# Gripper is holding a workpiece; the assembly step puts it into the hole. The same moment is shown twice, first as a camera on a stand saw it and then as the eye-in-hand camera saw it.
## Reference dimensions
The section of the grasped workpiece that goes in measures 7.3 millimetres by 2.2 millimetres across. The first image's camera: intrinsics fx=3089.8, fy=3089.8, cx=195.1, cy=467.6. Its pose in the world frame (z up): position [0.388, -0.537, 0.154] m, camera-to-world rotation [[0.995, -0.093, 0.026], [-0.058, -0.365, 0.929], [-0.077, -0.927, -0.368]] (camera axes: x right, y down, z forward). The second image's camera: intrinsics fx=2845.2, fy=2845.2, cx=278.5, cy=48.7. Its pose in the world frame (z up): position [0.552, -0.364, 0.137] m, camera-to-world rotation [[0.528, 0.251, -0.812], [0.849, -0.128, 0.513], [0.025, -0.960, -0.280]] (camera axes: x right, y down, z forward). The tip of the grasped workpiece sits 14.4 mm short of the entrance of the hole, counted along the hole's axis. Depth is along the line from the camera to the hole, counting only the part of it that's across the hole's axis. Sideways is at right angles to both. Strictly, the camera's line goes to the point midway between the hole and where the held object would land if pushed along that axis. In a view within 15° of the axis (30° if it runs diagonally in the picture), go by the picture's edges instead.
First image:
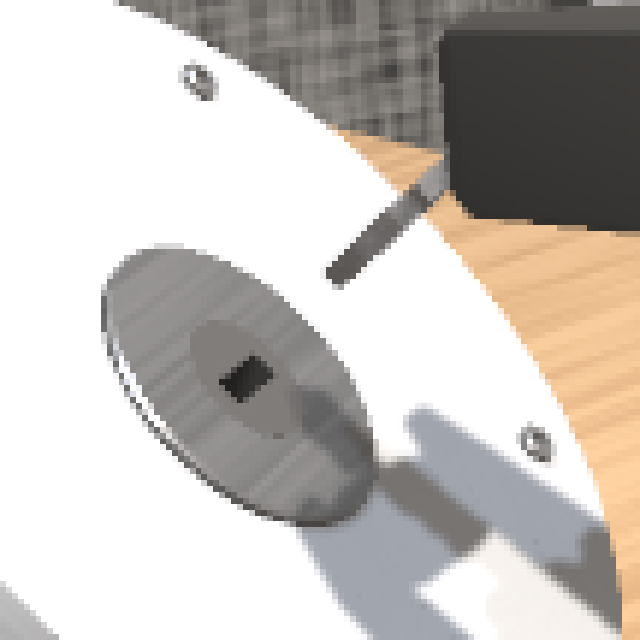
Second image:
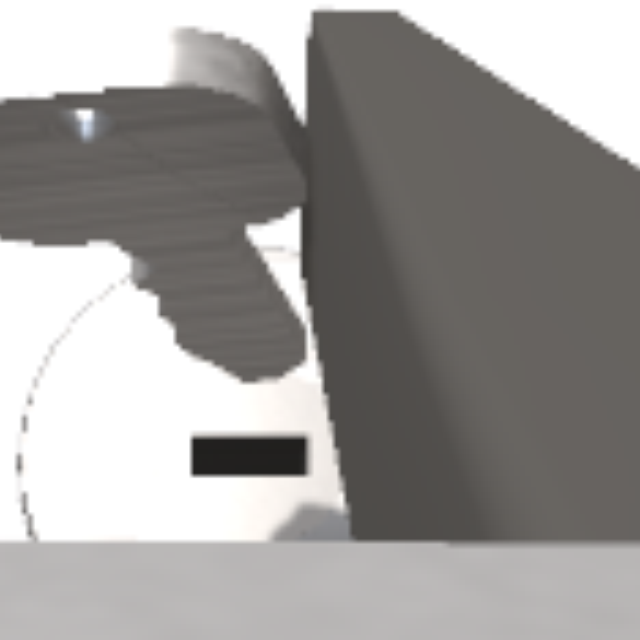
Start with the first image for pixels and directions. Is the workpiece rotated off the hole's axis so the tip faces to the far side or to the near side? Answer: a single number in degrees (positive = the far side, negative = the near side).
16

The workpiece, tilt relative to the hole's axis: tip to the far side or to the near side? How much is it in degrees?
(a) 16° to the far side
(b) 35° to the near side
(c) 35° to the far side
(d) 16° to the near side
a

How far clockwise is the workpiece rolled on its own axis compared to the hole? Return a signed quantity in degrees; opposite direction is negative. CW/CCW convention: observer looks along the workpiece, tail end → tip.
1

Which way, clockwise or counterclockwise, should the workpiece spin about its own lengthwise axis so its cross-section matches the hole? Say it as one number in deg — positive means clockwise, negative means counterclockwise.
-1

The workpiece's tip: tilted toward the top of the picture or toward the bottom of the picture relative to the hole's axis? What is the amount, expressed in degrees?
1° up
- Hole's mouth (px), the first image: (247, 378)
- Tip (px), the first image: (336, 276)
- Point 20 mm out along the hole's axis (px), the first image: (384, 245)
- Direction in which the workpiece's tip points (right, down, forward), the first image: [-0.47, 0.44, 0.77]
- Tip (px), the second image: (260, 365)
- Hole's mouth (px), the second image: (250, 455)
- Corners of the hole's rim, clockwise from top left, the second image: (191, 435), (308, 435), (309, 475), (191, 476)
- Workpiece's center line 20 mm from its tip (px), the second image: (183, 251)
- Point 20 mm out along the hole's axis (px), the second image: (267, 347)
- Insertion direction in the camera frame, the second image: [-0.06, 0.46, 0.89]
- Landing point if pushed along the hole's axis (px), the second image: (248, 441)
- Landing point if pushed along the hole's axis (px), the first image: (239, 370)

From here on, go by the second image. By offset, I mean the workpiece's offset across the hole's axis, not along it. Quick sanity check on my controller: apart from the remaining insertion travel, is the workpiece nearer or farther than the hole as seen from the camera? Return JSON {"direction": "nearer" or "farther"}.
{"direction": "farther"}

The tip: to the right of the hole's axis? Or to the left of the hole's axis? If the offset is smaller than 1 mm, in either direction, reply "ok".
ok
